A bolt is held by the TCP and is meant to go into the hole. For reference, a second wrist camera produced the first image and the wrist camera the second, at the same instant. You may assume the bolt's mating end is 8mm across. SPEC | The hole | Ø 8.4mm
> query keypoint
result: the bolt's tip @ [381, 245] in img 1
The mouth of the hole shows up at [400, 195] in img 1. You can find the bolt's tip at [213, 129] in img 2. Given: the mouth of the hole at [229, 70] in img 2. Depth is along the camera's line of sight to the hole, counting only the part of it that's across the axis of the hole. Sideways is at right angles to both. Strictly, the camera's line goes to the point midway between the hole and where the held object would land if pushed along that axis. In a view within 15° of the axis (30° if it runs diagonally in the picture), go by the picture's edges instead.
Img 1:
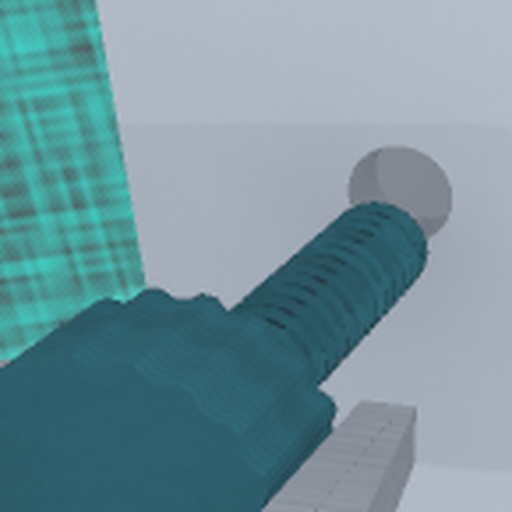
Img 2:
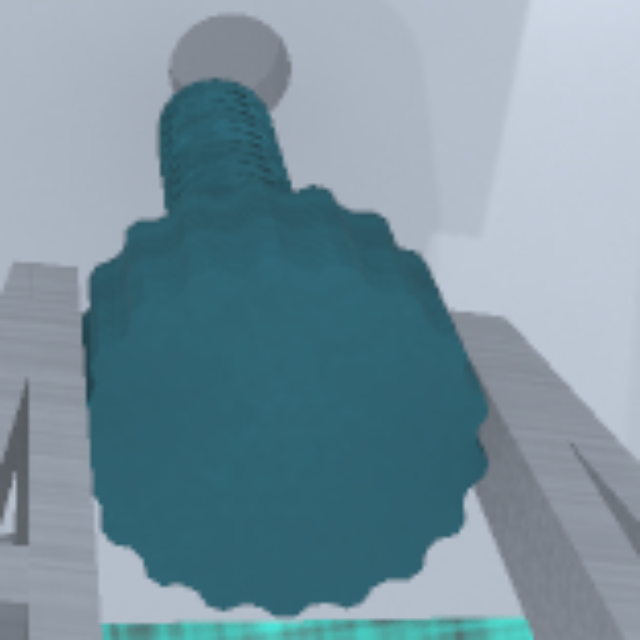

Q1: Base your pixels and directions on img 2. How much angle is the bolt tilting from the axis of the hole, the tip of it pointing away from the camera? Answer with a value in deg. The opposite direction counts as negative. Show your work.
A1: If it were straight, the bolt would be seen about 29° from end-on
It's seen about 29° from end-on
Its back end leans 29 - 29 = 0°
So: 0
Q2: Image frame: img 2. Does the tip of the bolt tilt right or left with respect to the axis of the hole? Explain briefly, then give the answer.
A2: Tip at [213, 129]
20 mm back along its center line: [254, 320]
If it were straight, that would be at [264, 313]
The difference has a component of 11.5 px left
At about 18.94 px/mm, that's 11.5 / 18.94 = 0.6 mm
Its back end leans asin(0.6 / 20) = 2° that way, so its tip points right
So: right
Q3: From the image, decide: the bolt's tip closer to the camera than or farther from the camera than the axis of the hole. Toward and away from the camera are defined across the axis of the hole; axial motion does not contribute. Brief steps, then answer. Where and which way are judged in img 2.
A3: Img 2: tip at [213, 129], hole at [229, 70]
Img 1: tip at [381, 245], hole at [400, 195]
Let g be the gap along the axis, d the offset away from img 2's camera, and s the offset to the right in img 2
s ≈ -2.2 mm
In img 2 it looks 3.3 mm out along the axis: 0.45 g + 0.89 d + 0.02 s = 3.3
In img 1 it looks 1.9 mm across the axis (down is positive): 0.9 d + 0.43 s = 1.9
Solving: g = 1.2 mm, d = 3.2 mm
So: farther
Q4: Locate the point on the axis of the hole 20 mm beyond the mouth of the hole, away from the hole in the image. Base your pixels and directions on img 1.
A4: [244, 338]
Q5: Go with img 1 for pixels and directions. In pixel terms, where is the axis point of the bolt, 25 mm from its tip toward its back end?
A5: [153, 467]
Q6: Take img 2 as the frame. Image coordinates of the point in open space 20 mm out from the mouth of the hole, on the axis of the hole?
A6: [284, 237]
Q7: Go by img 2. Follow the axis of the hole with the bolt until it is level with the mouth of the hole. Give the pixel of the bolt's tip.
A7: [211, 119]
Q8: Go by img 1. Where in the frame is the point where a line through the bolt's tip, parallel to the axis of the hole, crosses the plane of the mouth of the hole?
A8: [390, 237]
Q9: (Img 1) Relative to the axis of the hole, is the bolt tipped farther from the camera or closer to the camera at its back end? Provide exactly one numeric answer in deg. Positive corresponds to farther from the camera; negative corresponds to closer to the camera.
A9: 2
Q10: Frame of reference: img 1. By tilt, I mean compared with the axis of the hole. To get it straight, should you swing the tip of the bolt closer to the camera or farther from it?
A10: farther
